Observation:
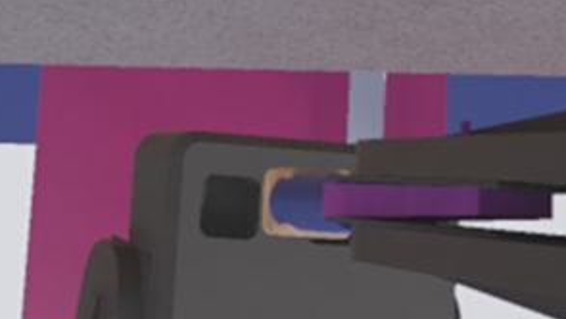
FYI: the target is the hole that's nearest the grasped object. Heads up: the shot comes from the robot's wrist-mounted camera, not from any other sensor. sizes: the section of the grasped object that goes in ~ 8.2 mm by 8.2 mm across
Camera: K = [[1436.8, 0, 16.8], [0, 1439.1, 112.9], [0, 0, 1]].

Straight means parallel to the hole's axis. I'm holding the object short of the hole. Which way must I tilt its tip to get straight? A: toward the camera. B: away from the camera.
A
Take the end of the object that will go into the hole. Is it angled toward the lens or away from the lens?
Away from the lens
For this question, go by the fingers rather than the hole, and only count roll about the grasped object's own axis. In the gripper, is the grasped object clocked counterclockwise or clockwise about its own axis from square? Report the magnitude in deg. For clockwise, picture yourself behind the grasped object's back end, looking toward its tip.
0.0 deg
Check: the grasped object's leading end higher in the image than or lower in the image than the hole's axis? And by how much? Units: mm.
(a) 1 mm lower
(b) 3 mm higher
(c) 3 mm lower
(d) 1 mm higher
d
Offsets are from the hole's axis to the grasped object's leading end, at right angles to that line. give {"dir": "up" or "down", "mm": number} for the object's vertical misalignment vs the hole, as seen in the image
{"dir": "up", "mm": 1}
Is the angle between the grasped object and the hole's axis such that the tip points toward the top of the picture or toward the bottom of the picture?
down
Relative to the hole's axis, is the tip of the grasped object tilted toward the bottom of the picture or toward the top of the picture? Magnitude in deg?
down, 1.9 deg
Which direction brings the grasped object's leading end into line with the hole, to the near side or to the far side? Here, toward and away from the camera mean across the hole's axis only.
far side
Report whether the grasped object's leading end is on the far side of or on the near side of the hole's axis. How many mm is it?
near side, 3 mm
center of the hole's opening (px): [230, 207]
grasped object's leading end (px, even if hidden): [292, 203]
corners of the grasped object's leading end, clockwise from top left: [265, 169], [322, 174], [319, 235], [262, 232]
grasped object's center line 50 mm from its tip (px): [514, 203]
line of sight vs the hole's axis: 23.9 deg
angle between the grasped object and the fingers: 3.3 deg
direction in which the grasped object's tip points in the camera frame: [-0.22, 0.06, 0.97]
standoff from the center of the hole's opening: 26 mm
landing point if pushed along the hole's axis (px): [211, 196]
